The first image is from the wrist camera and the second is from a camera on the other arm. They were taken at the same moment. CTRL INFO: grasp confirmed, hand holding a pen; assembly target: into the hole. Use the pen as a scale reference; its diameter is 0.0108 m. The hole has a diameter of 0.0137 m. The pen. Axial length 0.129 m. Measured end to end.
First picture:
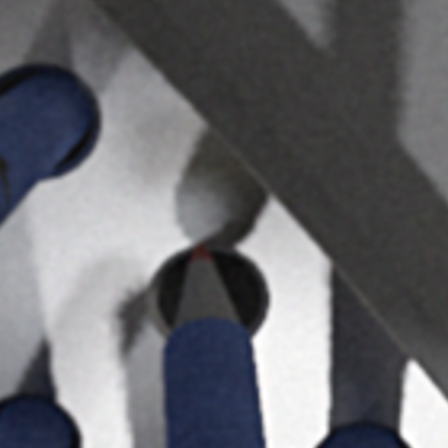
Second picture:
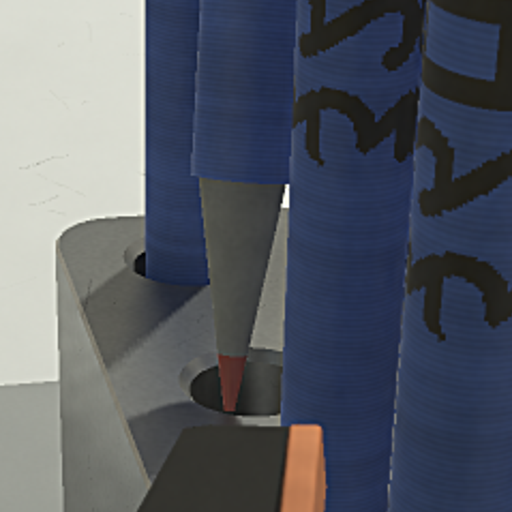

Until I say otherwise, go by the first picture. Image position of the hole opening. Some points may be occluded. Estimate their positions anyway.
(208, 300)
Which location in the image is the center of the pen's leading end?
(199, 245)
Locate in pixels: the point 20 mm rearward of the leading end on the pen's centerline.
(207, 330)
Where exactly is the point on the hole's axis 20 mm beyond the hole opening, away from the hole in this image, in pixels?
(198, 346)
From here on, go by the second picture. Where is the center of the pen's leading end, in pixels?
(229, 410)
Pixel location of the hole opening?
(251, 381)
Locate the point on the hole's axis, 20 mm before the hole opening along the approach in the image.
(256, 216)
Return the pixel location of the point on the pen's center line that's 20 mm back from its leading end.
(240, 226)
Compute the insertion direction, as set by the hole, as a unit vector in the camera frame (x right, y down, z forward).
[-0.10, 0.84, 0.54]
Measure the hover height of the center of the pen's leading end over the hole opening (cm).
0.03 cm
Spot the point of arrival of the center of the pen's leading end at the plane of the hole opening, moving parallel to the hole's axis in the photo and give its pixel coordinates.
(229, 413)
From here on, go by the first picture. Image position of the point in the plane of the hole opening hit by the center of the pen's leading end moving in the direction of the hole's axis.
(199, 244)
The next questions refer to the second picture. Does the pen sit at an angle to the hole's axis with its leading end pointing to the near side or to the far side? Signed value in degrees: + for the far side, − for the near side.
-18
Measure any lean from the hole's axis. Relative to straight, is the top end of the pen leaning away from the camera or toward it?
It leans 18 degrees away from the camera.
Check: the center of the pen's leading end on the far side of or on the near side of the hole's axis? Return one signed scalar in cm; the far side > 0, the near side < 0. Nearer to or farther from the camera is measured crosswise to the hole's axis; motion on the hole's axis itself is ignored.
-0.75
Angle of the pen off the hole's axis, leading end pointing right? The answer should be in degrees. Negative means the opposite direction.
-2
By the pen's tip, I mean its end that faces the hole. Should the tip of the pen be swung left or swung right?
It should be swung right.
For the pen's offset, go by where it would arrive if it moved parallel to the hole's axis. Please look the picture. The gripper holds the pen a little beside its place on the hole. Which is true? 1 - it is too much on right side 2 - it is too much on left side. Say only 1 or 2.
2
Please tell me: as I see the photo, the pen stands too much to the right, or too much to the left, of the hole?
Too much to the left
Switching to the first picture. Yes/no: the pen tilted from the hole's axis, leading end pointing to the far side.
No
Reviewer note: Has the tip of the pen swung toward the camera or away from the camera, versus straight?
The tip has swung 16° toward the camera.
